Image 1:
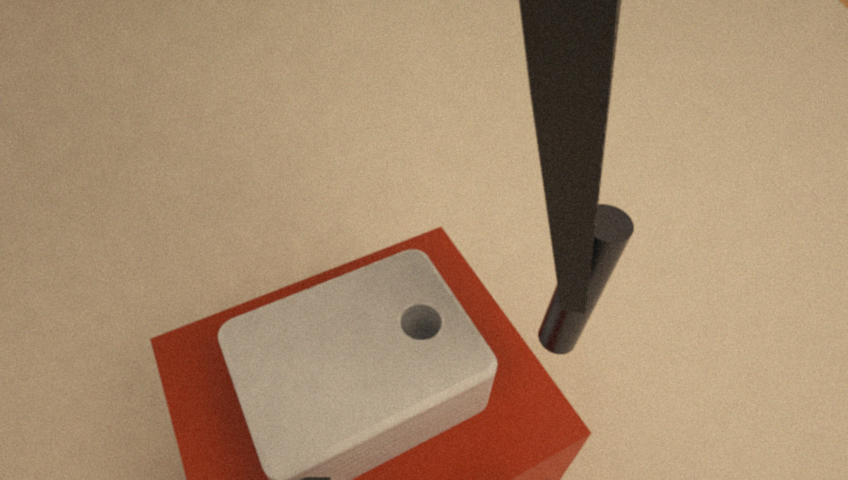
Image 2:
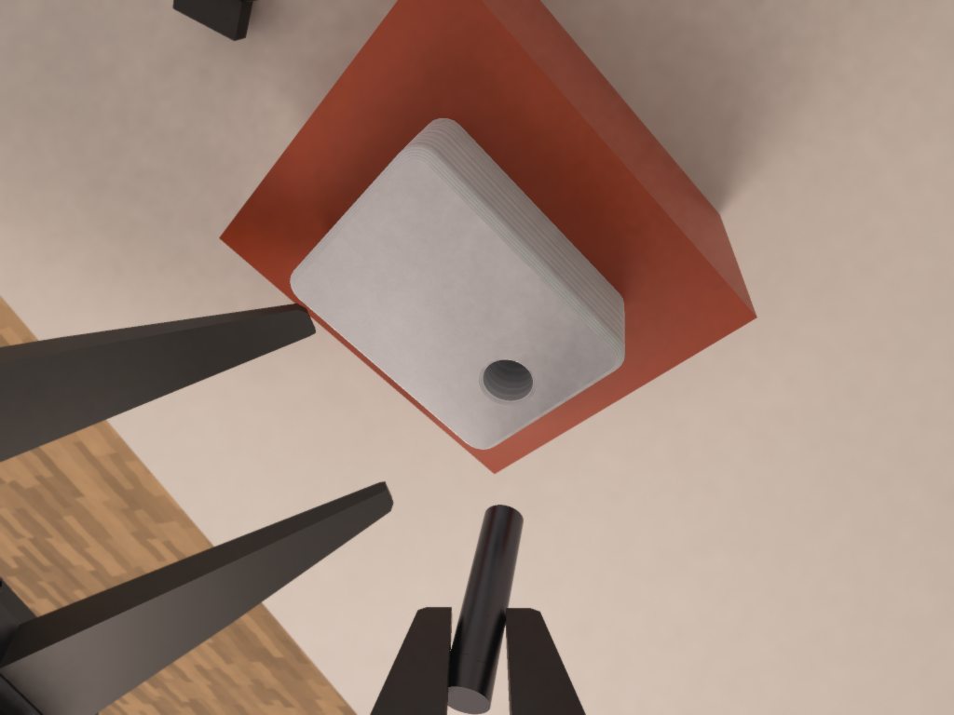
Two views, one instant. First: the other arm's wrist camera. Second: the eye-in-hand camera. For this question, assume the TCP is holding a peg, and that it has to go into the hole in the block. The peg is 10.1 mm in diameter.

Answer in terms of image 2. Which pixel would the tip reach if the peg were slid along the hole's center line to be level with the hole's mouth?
(508, 494)

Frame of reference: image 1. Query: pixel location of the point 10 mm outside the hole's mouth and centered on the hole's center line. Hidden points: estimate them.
(421, 300)

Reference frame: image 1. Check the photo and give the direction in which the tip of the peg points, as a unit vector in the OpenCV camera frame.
[-0.04, 0.62, 0.78]

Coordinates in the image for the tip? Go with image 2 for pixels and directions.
(503, 518)

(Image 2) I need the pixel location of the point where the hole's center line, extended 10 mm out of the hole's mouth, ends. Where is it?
(500, 409)

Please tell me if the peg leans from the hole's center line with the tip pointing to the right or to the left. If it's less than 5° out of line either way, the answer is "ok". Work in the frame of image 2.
ok

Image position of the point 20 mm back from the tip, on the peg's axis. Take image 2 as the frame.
(489, 586)

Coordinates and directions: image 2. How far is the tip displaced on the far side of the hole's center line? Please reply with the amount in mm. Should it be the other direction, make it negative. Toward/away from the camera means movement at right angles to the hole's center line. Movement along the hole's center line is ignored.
36.1

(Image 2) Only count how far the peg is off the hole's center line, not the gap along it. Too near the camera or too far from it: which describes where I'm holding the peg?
Too far from it.

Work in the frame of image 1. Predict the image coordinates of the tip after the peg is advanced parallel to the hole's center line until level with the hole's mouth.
(550, 352)

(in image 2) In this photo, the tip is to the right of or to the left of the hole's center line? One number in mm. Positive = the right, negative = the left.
6.2

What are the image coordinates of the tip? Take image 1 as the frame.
(557, 337)

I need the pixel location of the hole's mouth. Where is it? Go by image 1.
(421, 320)

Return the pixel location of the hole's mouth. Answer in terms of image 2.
(507, 382)
